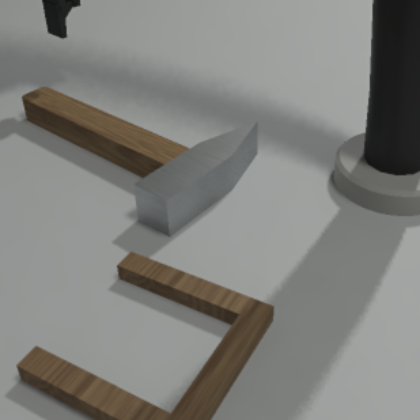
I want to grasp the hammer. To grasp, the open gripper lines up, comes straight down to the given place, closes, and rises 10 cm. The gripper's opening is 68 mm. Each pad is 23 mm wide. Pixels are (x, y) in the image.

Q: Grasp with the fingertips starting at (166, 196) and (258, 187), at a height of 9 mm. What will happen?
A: A finger hits the hammer on the way in.
